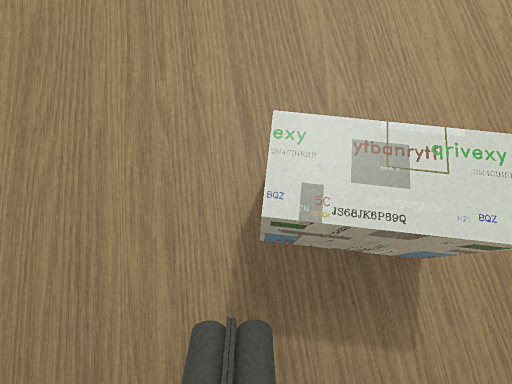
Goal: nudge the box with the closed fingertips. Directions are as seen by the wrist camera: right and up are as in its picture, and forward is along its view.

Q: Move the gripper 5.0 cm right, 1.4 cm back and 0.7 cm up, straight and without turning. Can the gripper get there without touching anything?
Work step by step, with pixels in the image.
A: Path of the gripper's tip: [232, 328] to [379, 326]
Height above the table: 1.3 cm to 2.9 cm
Nothing is in the way.
Answer: Yes.

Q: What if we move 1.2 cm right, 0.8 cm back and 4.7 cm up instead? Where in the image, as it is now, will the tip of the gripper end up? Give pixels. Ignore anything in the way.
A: [264, 206]

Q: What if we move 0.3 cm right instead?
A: [239, 328]
